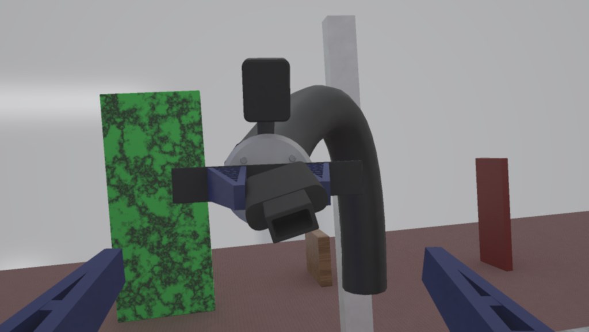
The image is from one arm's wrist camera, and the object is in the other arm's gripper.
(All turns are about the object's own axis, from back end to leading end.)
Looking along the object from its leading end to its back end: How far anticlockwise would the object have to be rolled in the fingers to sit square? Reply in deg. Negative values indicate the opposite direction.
-16

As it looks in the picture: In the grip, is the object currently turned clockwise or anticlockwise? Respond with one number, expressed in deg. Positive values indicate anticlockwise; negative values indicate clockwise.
16

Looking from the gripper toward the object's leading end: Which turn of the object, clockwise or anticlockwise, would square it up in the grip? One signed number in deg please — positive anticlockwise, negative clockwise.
16

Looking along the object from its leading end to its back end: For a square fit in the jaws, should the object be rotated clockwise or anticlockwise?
Clockwise
